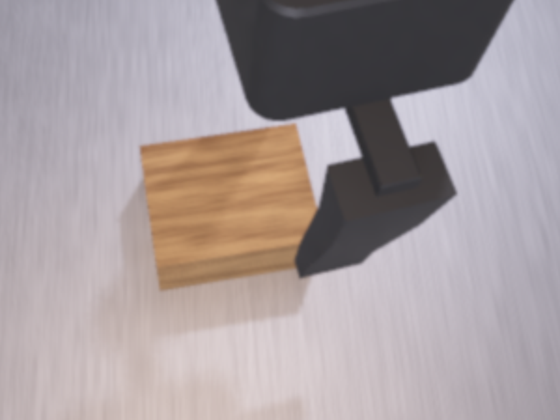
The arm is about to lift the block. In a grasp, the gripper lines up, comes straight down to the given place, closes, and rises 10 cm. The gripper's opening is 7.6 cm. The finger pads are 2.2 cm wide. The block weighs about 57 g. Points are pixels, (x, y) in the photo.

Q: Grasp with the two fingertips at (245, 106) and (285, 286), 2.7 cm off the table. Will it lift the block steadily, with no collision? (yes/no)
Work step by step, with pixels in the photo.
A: Way in: clear.
The fingers overlap it by 0.3 cm from their tips.
Width at the pads: 4.9 cm
Once gripped, the pads press on it head-on.
Weight: about 57 g
Center of mass: (228, 206), 1.3 cm horizontally from the middle of where it's gripped
The pads can hold that.
Answer: yes
